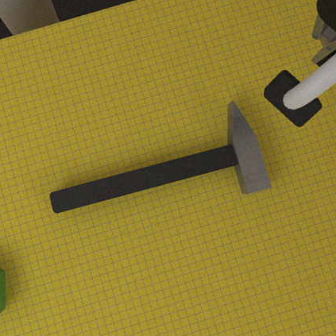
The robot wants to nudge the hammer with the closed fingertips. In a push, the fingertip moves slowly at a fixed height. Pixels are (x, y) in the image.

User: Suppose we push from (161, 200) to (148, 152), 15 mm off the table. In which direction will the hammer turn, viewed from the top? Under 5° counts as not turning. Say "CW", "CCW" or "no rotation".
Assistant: CW
